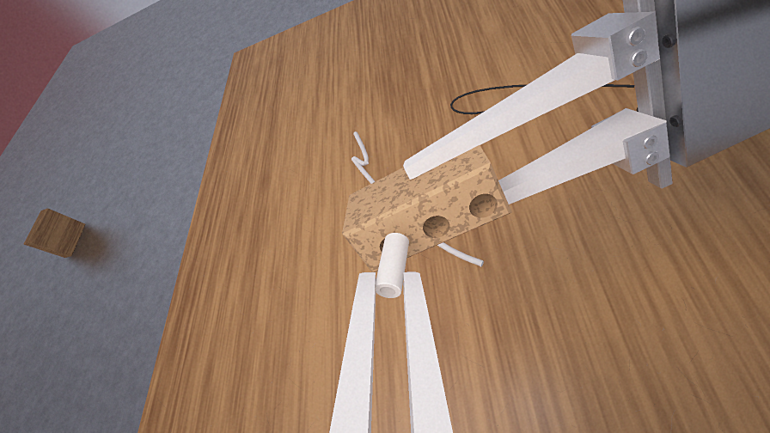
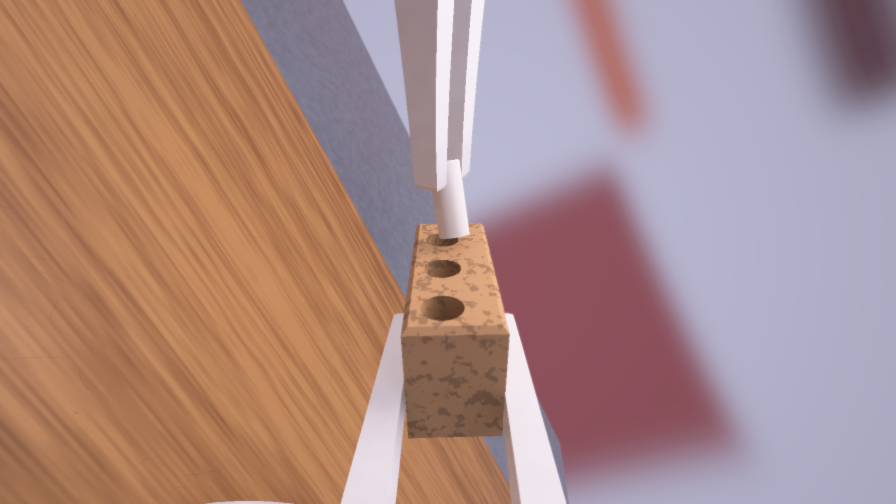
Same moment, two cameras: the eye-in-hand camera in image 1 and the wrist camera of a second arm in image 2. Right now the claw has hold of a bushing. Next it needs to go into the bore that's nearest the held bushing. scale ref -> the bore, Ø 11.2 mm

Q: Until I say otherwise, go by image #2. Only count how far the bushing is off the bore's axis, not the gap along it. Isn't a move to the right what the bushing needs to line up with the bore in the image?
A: No

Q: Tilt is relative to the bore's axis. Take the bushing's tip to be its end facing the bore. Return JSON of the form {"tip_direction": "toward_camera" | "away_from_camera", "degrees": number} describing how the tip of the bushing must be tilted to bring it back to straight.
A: {"tip_direction": "away_from_camera", "degrees": 15}

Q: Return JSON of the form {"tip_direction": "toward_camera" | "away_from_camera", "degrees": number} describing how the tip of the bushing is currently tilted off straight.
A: {"tip_direction": "toward_camera", "degrees": 15}

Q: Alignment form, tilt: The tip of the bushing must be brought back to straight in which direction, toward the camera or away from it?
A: The tip must be brought back 15° away from the camera.

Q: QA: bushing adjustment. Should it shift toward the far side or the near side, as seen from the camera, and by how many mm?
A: Far side, 4.2 mm

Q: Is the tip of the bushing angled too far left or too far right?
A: Too far right

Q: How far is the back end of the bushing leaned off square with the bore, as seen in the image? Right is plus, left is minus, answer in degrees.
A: -8°

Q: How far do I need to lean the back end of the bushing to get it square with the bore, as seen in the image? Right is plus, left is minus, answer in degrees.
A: 8°
